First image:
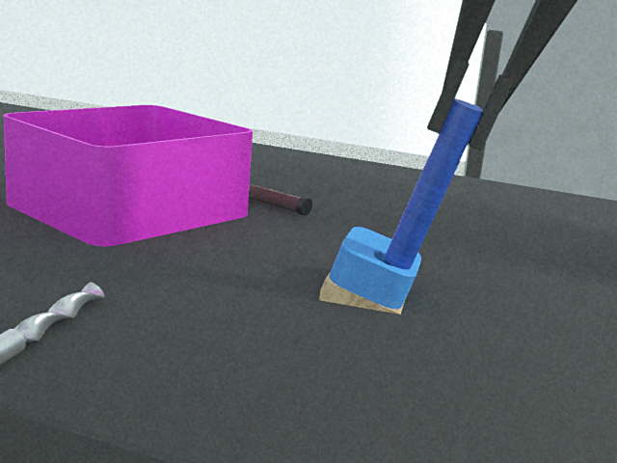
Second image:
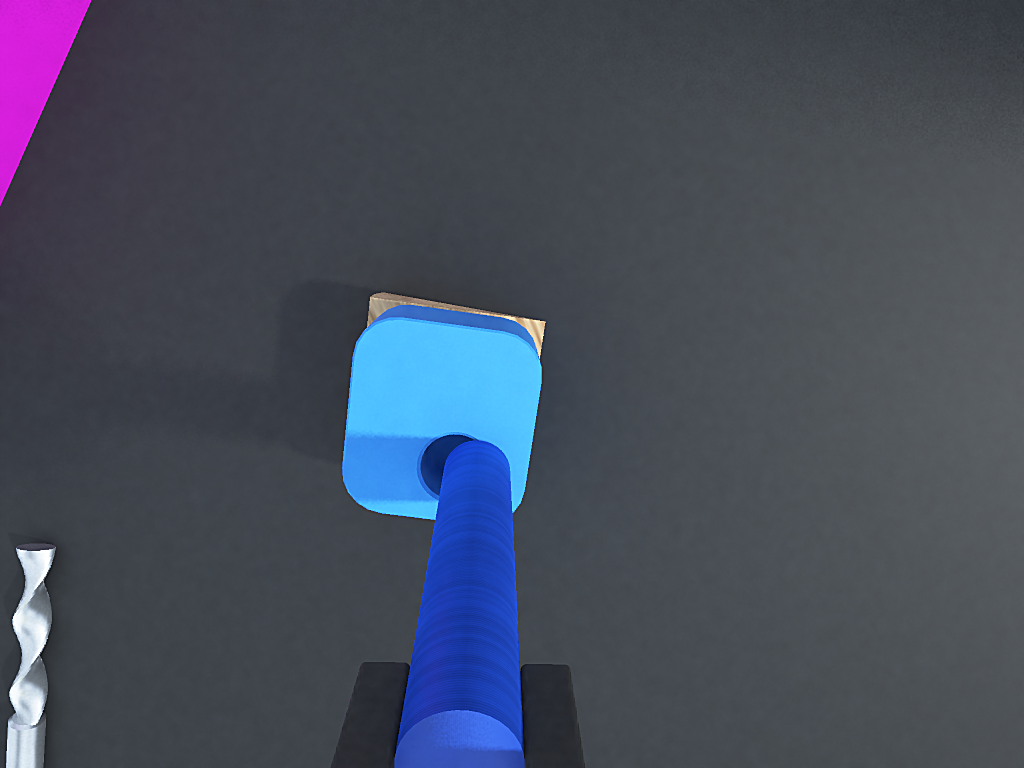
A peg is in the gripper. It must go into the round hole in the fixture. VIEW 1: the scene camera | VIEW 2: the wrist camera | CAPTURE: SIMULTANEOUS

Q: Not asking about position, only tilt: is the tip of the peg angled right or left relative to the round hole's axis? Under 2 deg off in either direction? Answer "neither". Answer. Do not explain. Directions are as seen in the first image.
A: neither
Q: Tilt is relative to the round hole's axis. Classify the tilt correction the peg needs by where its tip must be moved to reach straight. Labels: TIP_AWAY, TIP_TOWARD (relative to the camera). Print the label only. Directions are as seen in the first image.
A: TIP_TOWARD
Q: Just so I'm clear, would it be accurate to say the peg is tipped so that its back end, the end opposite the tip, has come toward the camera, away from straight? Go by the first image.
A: Yes
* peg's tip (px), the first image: [397, 262]
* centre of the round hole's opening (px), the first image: [388, 258]
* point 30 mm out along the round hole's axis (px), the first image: [407, 214]
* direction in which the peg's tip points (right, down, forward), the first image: [-0.34, 0.86, 0.38]
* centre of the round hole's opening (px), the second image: [454, 468]
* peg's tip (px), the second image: [477, 471]
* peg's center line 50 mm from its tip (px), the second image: [471, 569]
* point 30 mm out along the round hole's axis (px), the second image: [447, 515]
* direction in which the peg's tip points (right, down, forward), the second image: [-0.02, -0.27, 0.96]
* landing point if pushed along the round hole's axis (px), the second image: [477, 470]
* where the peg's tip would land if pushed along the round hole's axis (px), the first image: [397, 262]
